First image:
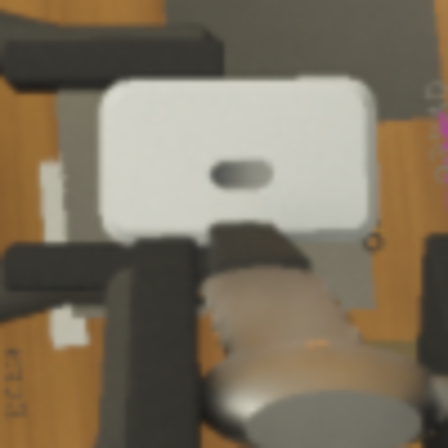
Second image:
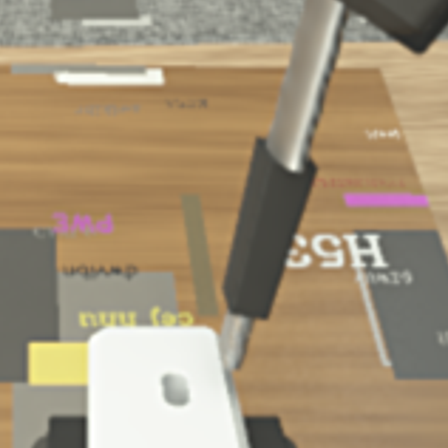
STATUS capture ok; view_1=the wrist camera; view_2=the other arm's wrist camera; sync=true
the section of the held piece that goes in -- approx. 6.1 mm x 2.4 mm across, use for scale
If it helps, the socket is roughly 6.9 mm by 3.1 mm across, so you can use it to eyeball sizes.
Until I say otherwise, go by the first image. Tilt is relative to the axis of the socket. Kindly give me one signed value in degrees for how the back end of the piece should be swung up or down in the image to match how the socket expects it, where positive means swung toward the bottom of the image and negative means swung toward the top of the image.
-11°
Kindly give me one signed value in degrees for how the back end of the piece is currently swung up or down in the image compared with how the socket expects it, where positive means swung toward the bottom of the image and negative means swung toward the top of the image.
+11°
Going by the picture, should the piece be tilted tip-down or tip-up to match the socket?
tip-down
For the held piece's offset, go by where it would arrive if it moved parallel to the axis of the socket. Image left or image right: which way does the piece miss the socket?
Image left
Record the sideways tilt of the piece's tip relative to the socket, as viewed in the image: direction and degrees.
Left, 4°
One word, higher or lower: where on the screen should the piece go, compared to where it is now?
higher
